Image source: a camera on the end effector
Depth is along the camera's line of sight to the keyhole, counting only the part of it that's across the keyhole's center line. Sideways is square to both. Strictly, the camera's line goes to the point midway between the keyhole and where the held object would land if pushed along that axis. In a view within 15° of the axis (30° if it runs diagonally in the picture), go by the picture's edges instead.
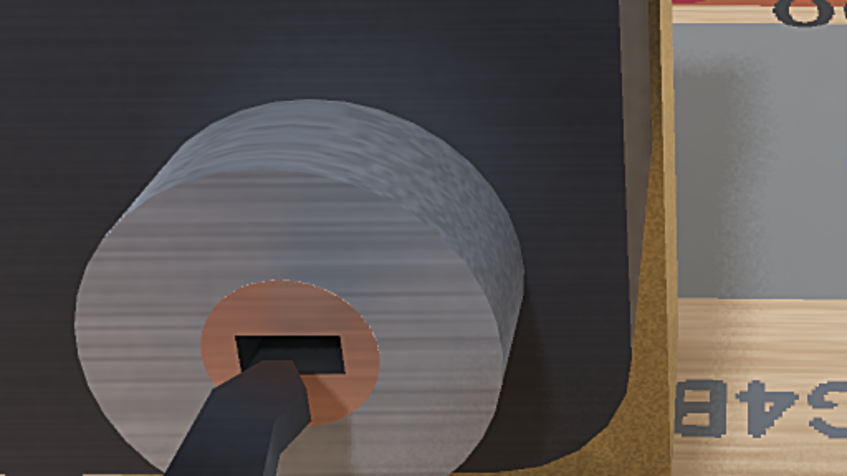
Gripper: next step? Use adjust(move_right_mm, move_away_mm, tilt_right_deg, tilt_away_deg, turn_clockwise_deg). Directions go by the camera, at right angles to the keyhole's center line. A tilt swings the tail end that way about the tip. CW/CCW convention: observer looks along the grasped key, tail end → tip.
adjust(0.0, 0.0, 0, -1, 0)
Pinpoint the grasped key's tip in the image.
x=280, y=376
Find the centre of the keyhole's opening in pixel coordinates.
x=290, y=354
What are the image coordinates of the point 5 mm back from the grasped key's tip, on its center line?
x=255, y=425
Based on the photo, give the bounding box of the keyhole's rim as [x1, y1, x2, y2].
[234, 334, 345, 374]
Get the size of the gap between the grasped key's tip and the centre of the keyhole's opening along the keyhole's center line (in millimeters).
2.3
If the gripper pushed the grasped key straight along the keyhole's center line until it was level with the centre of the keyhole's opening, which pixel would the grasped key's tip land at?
x=290, y=355
